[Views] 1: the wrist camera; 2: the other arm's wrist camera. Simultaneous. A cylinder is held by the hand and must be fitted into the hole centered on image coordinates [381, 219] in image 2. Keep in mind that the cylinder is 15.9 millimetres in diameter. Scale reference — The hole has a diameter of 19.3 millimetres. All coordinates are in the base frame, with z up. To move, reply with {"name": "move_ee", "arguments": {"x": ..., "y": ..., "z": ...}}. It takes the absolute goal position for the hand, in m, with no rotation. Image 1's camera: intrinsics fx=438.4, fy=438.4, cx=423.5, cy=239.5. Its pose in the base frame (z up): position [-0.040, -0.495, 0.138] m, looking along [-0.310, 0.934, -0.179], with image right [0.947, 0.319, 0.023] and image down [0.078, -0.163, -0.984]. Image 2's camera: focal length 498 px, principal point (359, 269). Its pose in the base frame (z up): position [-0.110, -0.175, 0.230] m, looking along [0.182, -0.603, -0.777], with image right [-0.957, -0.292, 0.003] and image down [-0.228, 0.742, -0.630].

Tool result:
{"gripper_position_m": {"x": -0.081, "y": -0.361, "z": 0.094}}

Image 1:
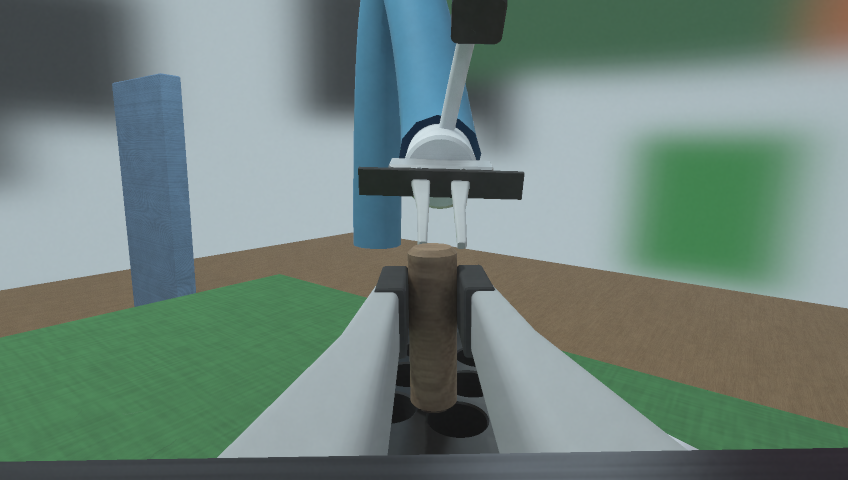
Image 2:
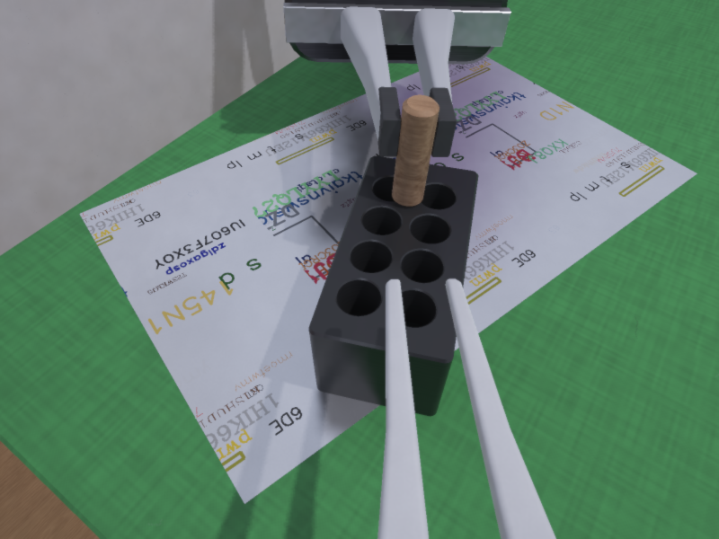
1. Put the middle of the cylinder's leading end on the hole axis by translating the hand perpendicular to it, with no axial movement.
{"name": "move_ee", "arguments": {"x": -0.073, "y": -0.342, "z": 0.094}}
